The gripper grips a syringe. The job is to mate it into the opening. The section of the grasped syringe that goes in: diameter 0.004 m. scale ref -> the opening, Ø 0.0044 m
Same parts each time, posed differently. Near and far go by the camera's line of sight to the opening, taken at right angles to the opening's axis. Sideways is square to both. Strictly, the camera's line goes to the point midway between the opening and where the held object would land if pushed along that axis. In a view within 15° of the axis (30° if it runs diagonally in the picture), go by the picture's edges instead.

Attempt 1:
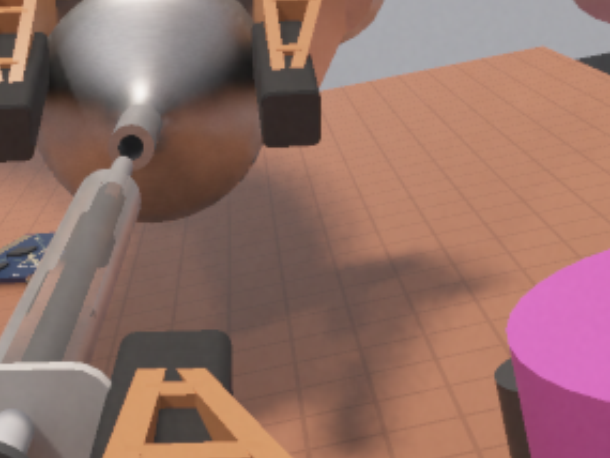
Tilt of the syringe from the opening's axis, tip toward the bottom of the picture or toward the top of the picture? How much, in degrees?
0°

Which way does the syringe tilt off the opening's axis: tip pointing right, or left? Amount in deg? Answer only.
0°

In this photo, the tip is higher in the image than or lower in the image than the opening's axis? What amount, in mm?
0.0 mm
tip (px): [123, 166]
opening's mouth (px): [130, 147]

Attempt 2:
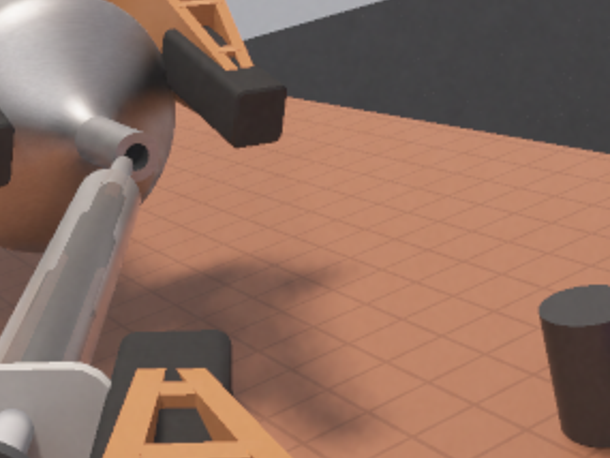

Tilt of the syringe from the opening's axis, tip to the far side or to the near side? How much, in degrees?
far side, 23°

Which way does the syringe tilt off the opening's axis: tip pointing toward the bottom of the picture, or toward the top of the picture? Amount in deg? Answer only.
up, 14°

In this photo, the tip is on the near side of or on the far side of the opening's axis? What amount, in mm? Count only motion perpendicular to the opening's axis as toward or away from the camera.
near side, 1.9 mm
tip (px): [123, 166]
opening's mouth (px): [136, 157]

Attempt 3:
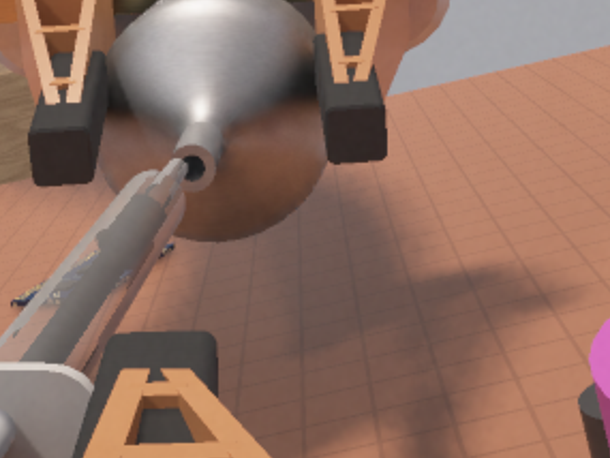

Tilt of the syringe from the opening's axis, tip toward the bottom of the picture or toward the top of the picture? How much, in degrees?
0°

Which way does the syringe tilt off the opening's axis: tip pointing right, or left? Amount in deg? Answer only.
right, 3°

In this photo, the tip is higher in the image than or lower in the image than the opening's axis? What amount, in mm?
higher, 1.8 mm
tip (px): [177, 168]
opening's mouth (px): [192, 168]

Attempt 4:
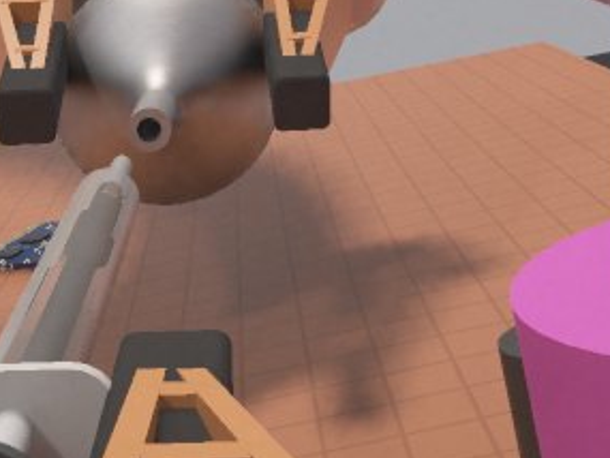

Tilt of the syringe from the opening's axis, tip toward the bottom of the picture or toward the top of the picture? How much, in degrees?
0°

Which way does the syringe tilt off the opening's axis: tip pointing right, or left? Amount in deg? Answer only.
0°

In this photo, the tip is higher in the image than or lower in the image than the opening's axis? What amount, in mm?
lower, 0.9 mm
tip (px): [121, 165]
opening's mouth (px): [149, 129]

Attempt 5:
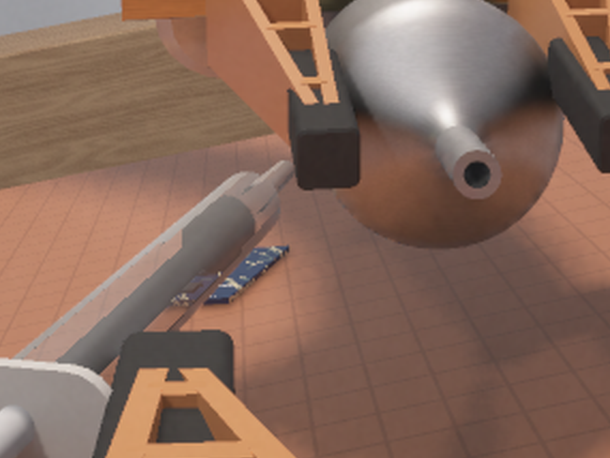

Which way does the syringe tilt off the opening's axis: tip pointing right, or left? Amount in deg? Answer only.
right, 16°

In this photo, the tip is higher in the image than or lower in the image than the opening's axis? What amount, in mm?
higher, 1.4 mm
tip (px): [285, 170]
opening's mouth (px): [477, 174]

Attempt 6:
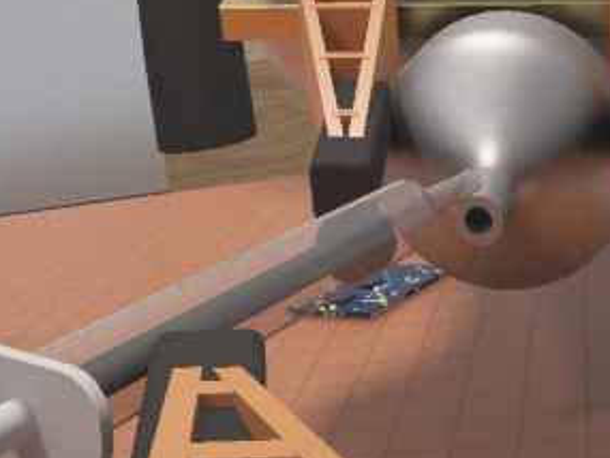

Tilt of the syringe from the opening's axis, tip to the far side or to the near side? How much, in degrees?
near side, 7°

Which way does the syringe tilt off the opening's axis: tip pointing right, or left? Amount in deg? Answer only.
right, 18°

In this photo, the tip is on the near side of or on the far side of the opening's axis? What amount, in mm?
near side, 8.3 mm
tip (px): [472, 180]
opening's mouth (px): [478, 220]
